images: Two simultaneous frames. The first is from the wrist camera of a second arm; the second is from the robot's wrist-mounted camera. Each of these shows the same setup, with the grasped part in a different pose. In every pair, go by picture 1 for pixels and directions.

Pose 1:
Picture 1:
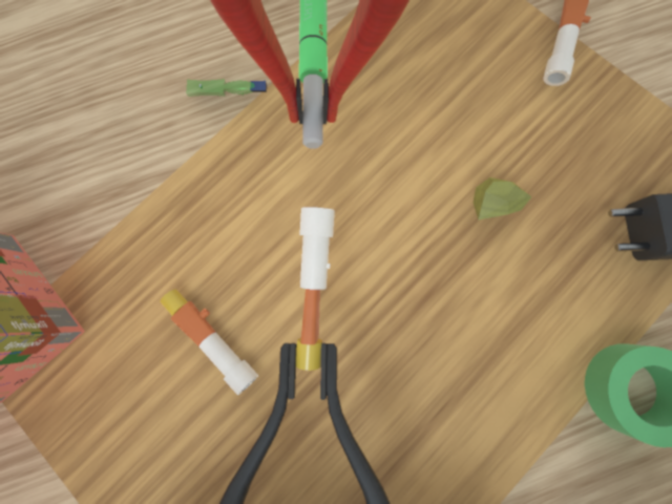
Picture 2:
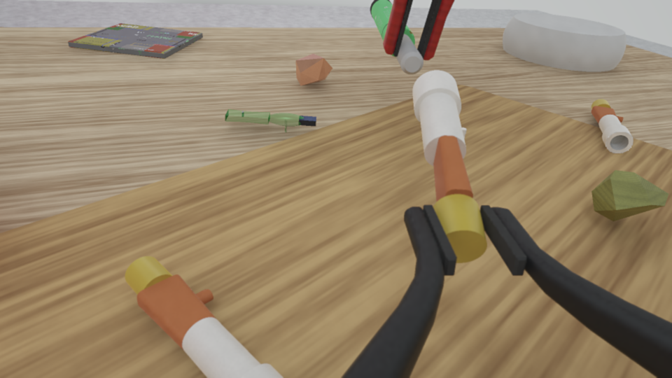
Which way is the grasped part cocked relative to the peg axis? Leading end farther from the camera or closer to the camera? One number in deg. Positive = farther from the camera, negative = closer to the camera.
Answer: -11
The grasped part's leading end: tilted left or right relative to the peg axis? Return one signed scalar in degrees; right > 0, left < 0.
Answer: 3
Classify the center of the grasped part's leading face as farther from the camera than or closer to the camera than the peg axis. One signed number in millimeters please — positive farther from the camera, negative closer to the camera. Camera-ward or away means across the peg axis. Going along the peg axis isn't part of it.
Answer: 0
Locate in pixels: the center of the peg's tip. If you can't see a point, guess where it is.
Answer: (312, 145)
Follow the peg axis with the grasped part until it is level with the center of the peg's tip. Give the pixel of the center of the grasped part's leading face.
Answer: (318, 145)
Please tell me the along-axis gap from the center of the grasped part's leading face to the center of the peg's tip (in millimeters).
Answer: 29

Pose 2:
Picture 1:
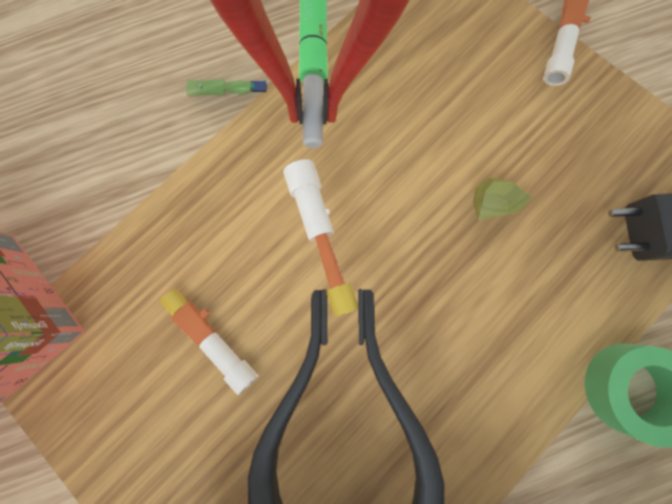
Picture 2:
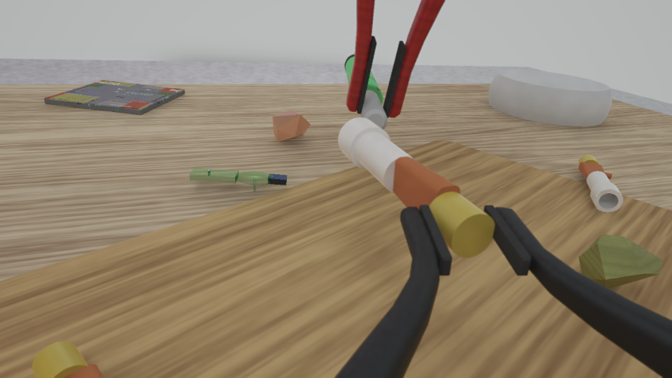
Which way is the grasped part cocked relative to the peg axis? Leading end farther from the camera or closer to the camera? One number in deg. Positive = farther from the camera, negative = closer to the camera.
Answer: 3
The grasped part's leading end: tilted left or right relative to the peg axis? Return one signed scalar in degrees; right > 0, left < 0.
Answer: -18
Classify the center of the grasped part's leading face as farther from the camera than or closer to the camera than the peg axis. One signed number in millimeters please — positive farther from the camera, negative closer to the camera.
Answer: 4
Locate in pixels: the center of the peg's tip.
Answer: (312, 145)
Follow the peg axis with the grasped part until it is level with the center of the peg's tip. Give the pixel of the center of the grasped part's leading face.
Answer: (298, 149)
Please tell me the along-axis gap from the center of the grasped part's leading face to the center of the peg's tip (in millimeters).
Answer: 9

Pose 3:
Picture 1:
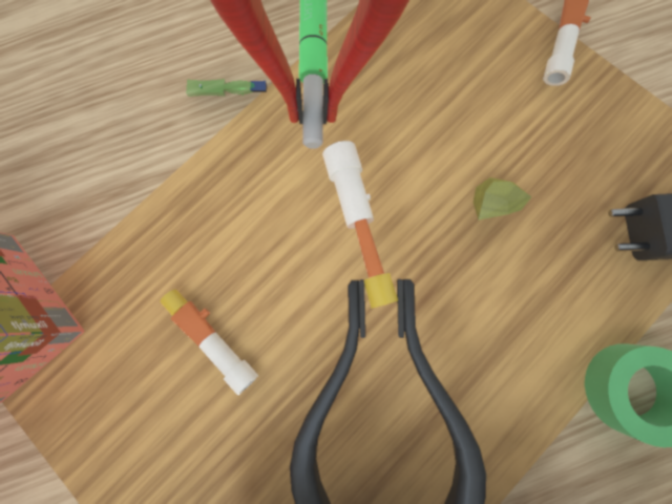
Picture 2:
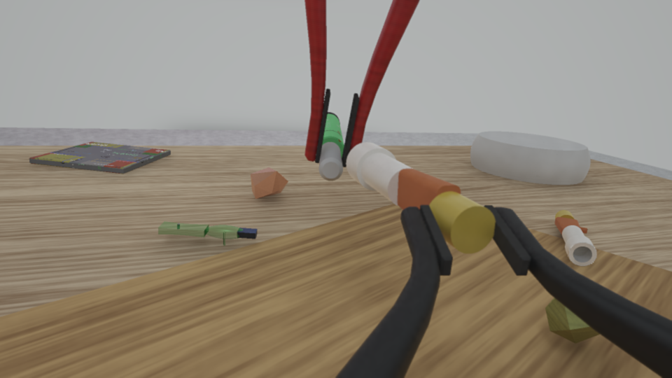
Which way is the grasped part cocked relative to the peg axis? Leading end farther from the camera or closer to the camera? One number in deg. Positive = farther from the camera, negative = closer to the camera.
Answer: 2
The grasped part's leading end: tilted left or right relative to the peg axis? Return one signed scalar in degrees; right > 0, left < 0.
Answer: -15
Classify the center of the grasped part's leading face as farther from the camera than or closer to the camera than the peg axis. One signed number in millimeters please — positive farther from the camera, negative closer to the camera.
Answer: -6
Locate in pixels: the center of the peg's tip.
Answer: (312, 145)
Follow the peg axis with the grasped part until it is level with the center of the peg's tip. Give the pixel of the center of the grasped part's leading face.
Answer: (338, 139)
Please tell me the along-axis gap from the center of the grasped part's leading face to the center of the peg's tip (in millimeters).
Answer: 5

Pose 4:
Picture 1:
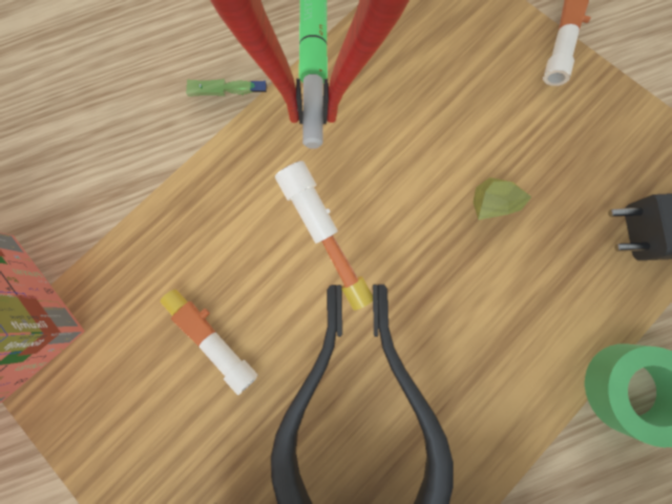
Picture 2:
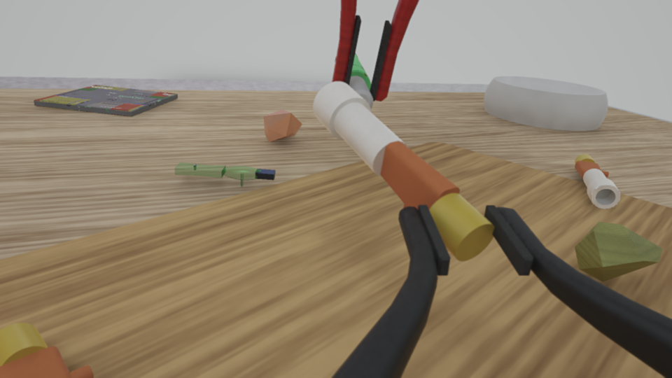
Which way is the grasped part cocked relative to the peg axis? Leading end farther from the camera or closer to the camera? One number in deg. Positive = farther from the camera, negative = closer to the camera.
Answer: -12
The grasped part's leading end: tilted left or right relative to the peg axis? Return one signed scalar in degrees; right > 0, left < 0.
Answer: -30
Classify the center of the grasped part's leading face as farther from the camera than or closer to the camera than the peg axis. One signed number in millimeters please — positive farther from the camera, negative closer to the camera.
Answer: -1
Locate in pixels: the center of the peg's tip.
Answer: (312, 145)
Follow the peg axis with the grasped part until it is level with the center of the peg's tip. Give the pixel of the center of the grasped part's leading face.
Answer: (289, 143)
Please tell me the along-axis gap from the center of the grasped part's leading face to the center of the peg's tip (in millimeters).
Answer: 11

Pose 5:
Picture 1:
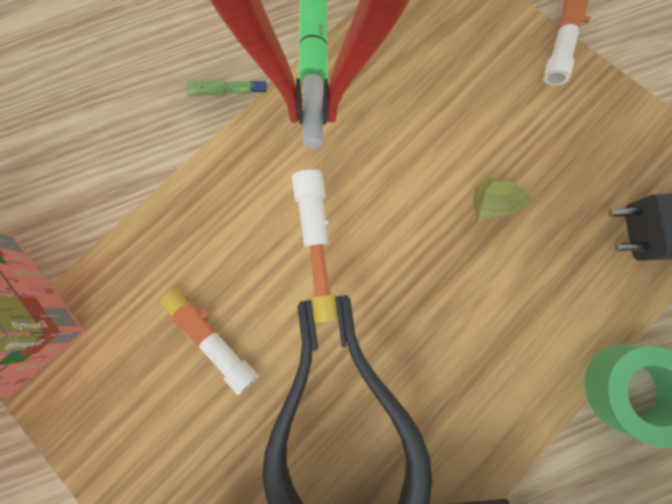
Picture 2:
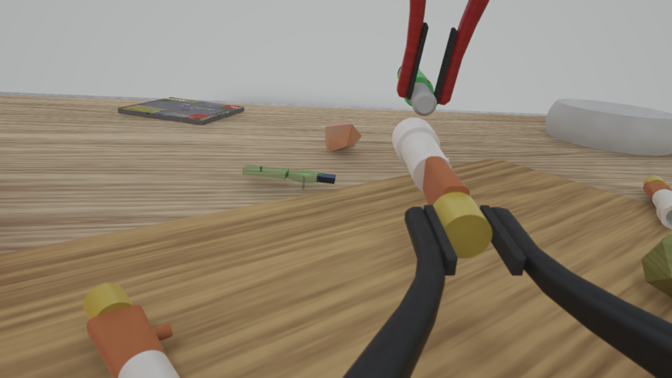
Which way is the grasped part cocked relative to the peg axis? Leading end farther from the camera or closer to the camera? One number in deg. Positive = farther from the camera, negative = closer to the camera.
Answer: -4
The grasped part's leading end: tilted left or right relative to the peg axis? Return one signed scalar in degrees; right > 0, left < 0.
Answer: -8
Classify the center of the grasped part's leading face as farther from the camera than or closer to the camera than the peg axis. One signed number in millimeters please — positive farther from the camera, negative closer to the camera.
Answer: 10
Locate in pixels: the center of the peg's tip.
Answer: (312, 145)
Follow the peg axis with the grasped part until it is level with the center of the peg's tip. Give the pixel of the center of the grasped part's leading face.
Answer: (307, 155)
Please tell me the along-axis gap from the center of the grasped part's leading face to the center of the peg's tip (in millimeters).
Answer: 9

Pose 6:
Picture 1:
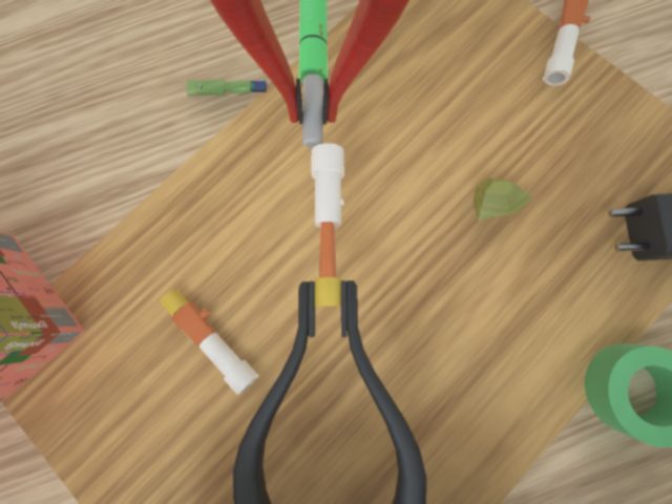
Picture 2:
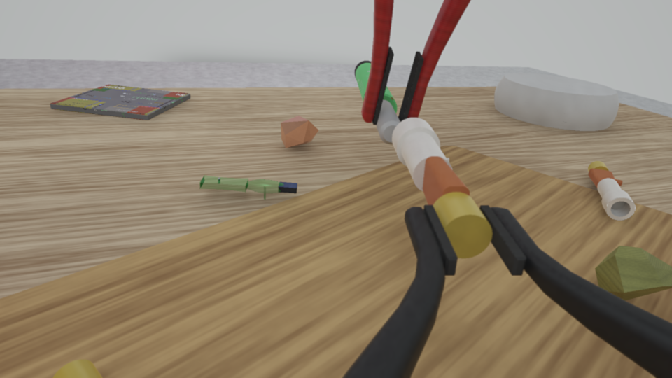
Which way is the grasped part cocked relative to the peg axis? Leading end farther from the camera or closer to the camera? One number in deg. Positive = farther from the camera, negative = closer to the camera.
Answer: 0
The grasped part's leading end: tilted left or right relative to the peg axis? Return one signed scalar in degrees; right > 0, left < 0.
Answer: 0
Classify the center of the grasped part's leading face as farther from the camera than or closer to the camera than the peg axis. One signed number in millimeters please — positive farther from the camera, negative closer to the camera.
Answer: -1
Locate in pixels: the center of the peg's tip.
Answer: (312, 145)
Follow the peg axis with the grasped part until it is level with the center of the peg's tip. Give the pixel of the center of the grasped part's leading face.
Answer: (327, 145)
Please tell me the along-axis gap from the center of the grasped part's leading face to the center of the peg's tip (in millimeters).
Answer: 3
